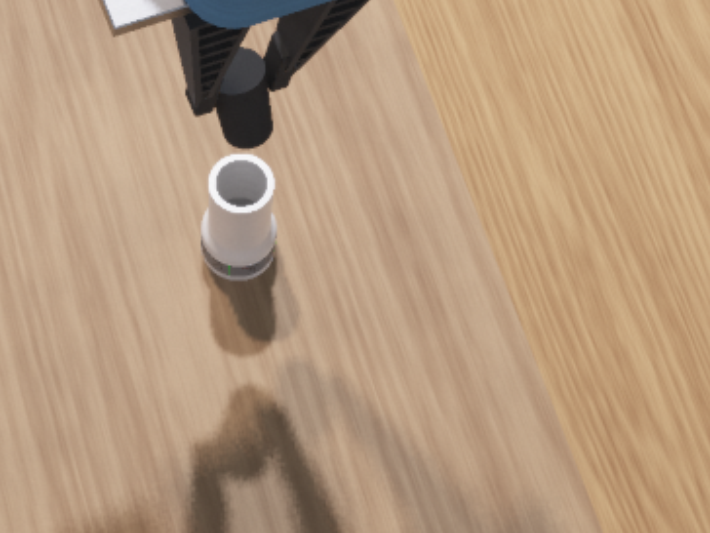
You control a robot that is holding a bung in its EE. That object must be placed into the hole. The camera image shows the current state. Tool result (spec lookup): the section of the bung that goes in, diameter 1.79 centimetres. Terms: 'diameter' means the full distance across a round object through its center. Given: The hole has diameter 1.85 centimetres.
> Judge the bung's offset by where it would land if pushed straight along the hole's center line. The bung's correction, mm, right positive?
-1 mm
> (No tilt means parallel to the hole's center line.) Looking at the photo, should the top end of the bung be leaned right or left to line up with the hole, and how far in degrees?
Right, 9°
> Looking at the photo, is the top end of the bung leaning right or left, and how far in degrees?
Left, 9°
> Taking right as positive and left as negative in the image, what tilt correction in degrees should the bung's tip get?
-9°
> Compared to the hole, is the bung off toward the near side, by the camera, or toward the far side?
Toward the near side, 2 mm.
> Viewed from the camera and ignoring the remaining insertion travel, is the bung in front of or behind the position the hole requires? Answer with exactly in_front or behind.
in_front
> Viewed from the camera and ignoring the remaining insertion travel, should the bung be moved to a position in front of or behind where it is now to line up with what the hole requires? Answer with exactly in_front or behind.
behind
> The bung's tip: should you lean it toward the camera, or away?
away
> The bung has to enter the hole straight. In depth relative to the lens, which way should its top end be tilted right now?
Toward the lens
